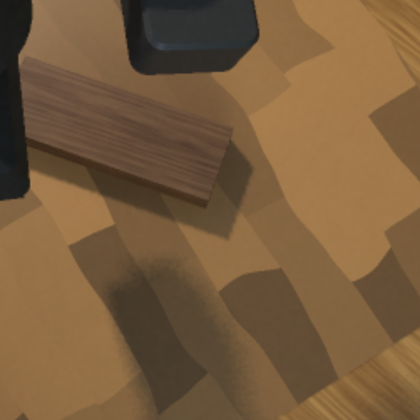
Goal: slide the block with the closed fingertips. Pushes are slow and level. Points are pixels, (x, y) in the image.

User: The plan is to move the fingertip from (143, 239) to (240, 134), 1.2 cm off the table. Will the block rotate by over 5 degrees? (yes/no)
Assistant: yes
